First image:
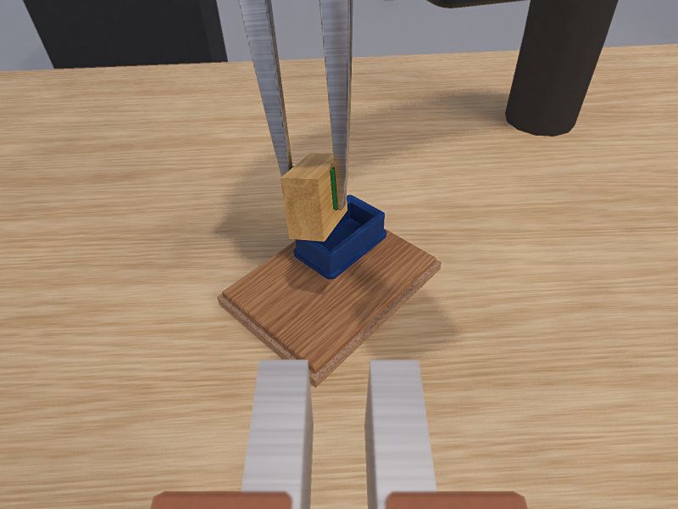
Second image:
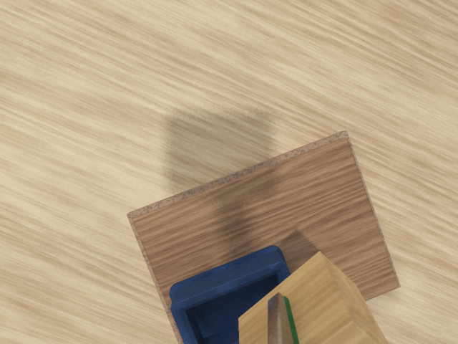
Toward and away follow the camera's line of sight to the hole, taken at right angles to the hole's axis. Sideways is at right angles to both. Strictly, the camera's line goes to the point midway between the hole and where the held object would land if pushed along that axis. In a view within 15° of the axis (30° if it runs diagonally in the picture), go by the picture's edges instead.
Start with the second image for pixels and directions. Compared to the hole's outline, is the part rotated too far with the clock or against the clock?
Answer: against
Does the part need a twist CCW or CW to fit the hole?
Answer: It needs a 26° twist CW.
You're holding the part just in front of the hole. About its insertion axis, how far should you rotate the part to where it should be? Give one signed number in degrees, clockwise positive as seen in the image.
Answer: +26°
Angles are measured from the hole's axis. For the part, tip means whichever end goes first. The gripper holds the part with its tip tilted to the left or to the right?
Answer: The tip is tilted to the right.
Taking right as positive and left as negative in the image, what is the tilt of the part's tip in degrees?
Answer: 10°
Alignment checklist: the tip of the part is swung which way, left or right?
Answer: right
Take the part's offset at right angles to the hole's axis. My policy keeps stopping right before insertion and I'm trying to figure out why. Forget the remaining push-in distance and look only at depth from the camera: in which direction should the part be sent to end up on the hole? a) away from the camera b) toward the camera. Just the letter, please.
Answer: a
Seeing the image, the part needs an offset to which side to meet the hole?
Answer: The left
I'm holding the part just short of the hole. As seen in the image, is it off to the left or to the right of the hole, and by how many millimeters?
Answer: To the right, 22.7 mm
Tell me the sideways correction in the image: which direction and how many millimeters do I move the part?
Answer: Left, 22.7 mm
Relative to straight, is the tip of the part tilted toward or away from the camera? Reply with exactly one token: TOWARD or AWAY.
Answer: TOWARD
